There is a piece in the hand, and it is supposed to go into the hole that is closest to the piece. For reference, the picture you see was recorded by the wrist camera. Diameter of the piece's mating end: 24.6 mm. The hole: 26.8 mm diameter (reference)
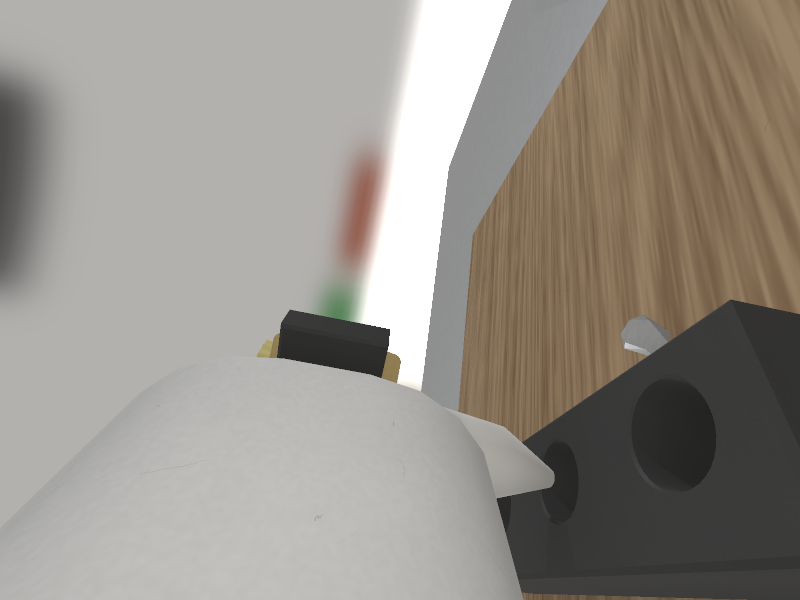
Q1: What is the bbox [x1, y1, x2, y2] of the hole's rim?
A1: [538, 440, 577, 522]

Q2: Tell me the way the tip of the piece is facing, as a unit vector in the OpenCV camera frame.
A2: [0.93, 0.34, 0.15]

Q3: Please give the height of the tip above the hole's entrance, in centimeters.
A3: 0.18 cm

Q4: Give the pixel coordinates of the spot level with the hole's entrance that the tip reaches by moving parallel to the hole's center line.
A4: (554, 479)

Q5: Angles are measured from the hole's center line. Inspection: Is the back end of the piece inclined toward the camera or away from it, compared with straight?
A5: The back end is inclined 7.0° toward the camera.

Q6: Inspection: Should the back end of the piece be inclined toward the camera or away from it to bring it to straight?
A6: The back end should be inclined 7.0° away from the camera.

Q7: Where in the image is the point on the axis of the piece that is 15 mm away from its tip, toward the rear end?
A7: (511, 466)

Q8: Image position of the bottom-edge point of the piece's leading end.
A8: (548, 487)

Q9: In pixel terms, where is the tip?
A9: (549, 478)

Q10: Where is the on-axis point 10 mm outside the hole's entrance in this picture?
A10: (529, 475)

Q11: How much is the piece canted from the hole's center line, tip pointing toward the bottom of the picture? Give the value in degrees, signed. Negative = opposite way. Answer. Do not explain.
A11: +6.5

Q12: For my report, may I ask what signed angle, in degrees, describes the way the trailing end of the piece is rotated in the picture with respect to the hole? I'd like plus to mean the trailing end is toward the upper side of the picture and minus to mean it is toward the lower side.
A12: +6.5°

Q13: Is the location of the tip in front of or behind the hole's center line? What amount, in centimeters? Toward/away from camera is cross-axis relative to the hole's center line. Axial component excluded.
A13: behind, 0.16 cm

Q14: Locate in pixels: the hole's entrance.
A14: (556, 479)
